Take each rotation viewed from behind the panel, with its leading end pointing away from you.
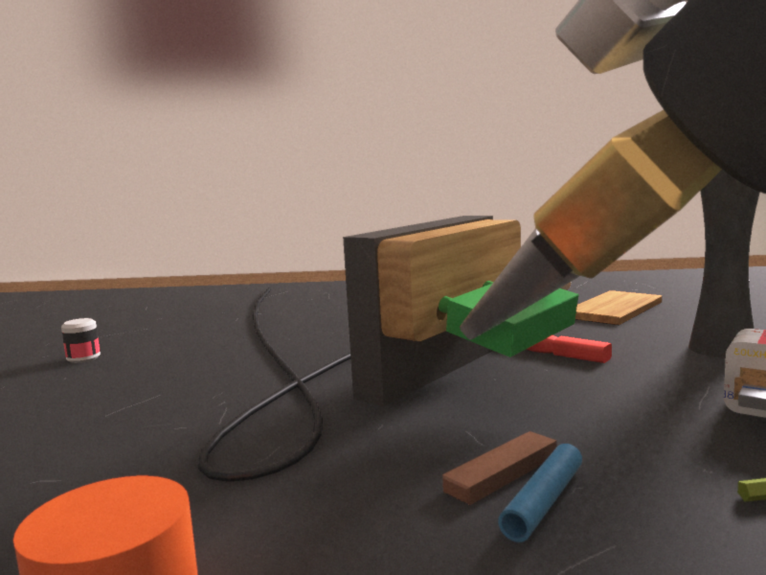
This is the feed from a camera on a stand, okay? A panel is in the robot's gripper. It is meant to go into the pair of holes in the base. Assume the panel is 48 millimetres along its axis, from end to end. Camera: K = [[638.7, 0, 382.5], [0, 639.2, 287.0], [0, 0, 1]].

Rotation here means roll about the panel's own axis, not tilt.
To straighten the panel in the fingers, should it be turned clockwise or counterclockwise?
counterclockwise
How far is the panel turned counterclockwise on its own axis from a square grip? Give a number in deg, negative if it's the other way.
-6.1
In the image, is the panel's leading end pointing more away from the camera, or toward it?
away
